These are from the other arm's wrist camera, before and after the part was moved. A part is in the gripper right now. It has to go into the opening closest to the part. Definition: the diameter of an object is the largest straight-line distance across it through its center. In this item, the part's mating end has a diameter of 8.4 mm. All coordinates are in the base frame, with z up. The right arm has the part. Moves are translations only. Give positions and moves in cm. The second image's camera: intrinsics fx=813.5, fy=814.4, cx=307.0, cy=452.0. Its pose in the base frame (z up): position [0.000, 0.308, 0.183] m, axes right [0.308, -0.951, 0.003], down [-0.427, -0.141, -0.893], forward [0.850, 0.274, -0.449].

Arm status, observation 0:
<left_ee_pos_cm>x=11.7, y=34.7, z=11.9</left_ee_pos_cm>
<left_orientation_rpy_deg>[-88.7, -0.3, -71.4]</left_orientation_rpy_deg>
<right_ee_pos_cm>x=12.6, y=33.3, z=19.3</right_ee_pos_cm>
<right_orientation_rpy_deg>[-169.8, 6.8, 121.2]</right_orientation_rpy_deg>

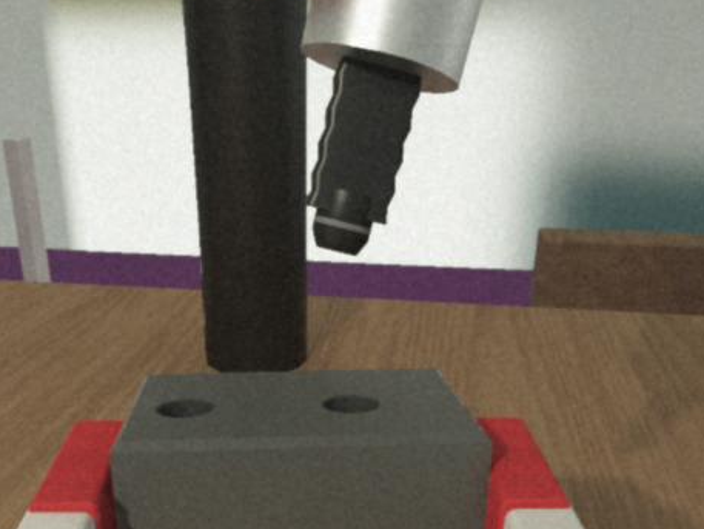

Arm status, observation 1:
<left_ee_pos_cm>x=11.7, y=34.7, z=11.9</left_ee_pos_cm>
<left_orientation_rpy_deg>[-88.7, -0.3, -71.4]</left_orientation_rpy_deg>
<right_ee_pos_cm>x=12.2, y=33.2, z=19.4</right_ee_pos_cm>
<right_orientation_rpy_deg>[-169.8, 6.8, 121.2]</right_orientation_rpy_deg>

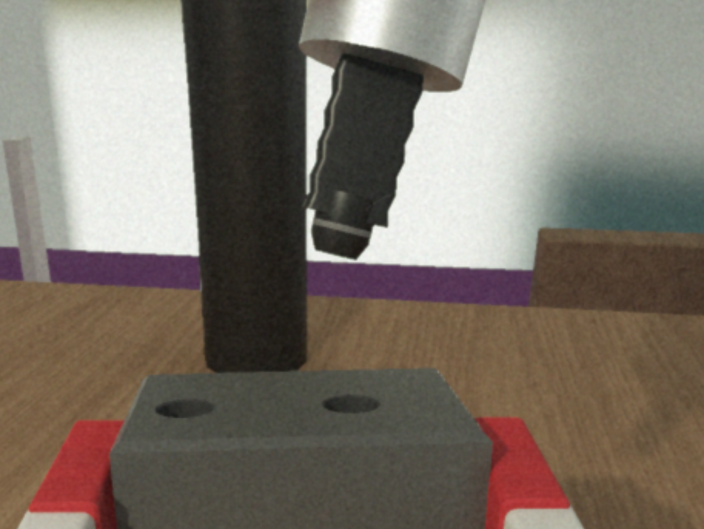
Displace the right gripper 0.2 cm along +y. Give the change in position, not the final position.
x=0.0, y=0.2, z=0.0

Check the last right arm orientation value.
[-169.8, 6.8, 121.2]
